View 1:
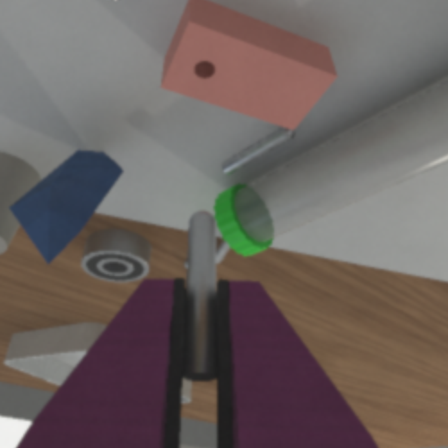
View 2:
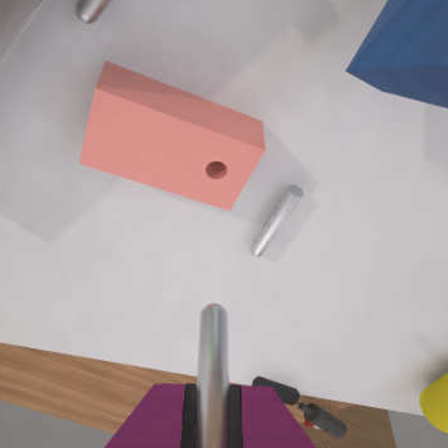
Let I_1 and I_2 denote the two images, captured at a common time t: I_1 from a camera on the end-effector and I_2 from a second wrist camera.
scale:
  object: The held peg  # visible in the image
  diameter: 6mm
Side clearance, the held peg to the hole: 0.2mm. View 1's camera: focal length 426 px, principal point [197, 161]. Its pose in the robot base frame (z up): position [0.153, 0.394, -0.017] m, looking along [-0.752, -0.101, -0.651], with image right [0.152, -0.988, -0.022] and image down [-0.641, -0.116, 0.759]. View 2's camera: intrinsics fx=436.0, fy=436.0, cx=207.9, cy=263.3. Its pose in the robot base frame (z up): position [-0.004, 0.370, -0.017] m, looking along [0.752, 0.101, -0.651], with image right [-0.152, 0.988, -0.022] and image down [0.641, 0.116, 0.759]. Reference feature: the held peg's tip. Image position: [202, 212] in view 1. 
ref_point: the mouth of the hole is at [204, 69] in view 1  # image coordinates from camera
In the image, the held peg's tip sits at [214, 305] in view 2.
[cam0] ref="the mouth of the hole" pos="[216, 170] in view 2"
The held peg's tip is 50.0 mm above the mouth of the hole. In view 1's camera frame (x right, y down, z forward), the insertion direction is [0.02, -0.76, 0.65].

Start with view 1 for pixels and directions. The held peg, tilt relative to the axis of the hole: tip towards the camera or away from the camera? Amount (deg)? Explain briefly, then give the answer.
If it were straight, the held peg would be seen about 56° from end-on
It's seen about 56° from end-on
Its tail end leans 56 - 56 = 0°
Answer: 0°
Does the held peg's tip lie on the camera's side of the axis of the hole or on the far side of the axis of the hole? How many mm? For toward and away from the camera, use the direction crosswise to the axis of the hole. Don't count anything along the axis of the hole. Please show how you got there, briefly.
View 1: tip at [202, 212], hole at [204, 69]
View 2: tip at [214, 305], hole at [216, 170]
Let g be the gap along the axis, d the offset away from view 1's camera, and s the offset to the right in view 1
s ≈ 0.0 mm
In view 1 it looks 31.9 mm out along the axis: 0.61 g + 0.8 d = 31.9
In view 2 it looks 28.6 mm out along the axis: 0.61 g - 0.8 d = 28.6
Solving: g = 49.6 mm, d = 2.1 mm
Answer: far side, 2.1 mm
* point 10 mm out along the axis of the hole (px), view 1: [204, 91]
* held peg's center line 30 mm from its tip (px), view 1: [200, 350]
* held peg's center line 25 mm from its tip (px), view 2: [212, 420]
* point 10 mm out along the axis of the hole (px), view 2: [216, 192]
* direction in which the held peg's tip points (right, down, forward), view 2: [0.02, -0.76, 0.65]
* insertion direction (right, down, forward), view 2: [0.02, -0.76, 0.65]
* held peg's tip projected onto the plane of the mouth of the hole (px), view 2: [216, 164]
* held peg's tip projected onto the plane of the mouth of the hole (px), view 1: [204, 75]
